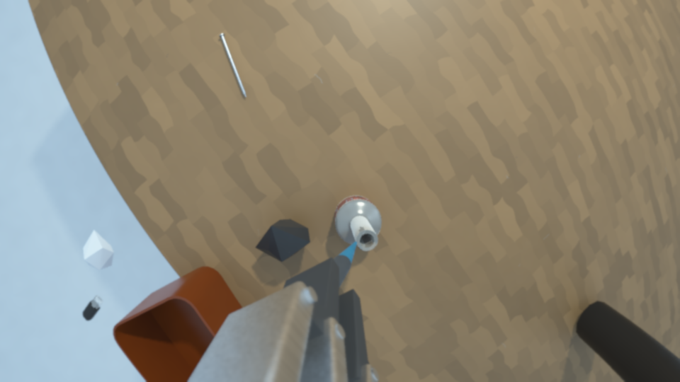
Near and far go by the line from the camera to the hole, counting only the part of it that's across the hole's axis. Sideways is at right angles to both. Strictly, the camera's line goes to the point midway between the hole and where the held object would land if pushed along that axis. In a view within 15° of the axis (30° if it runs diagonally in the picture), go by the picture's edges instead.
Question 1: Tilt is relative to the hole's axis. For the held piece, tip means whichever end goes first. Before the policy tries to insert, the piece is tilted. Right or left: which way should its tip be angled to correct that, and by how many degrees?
Left, 12 degrees
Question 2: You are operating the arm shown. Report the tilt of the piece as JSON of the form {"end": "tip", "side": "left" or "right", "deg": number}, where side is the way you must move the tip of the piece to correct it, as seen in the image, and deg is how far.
{"end": "tip", "side": "left", "deg": 12}
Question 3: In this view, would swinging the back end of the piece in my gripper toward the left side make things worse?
Yes
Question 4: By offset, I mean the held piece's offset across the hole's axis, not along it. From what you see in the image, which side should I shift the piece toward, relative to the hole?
The right
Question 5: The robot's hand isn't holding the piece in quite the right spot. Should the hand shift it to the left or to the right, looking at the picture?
It should shift it to the right.
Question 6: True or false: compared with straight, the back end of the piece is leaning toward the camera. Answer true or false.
true
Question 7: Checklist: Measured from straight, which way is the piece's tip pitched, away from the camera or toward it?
The tip is pitched 7° away from the camera.
